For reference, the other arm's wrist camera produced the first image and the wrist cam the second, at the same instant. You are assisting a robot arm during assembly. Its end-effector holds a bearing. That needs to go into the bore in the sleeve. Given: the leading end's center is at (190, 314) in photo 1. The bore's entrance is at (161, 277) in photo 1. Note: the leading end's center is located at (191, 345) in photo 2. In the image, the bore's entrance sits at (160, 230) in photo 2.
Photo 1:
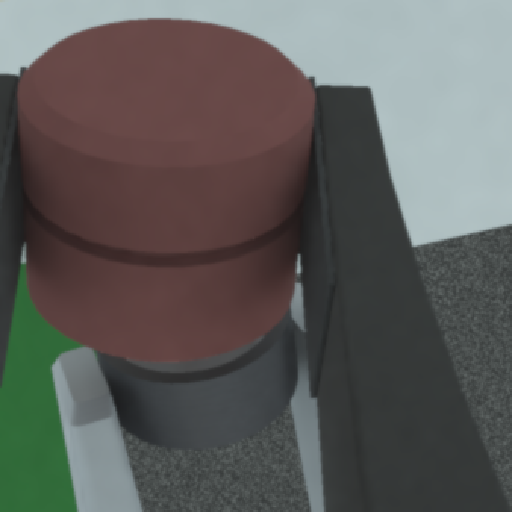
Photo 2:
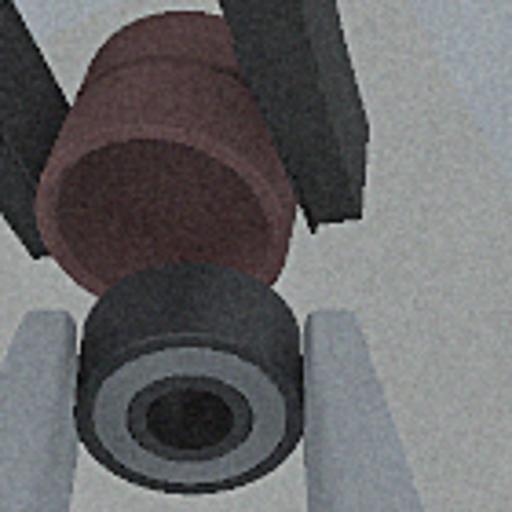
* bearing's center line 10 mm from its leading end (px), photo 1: (201, 377)
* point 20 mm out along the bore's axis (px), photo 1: (157, 416)
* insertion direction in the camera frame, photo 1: [0.03, -0.82, -0.57]
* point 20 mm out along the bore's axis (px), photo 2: (118, 361)
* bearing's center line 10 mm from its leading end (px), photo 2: (189, 414)
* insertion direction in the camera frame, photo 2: [0.17, -0.63, 0.76]
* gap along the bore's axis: 10.7 mm
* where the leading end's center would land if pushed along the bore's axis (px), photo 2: (209, 278)
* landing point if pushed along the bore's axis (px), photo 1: (193, 238)
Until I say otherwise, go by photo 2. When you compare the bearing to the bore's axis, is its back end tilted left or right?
right
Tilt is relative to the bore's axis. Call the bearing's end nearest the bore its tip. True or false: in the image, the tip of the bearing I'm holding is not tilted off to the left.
False
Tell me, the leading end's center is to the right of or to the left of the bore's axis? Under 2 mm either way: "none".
right
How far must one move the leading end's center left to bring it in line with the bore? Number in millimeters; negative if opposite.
6.7
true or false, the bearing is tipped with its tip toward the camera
false
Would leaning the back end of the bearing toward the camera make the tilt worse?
Yes
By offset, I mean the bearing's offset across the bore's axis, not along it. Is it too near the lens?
No
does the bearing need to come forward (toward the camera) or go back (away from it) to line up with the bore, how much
forward, 4.7 mm
